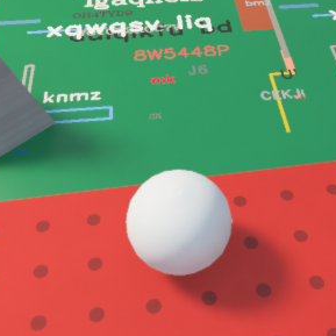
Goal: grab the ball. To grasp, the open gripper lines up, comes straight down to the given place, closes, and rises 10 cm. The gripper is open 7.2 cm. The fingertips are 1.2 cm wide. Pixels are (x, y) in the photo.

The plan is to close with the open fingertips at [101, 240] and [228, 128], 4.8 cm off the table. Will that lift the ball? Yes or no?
No
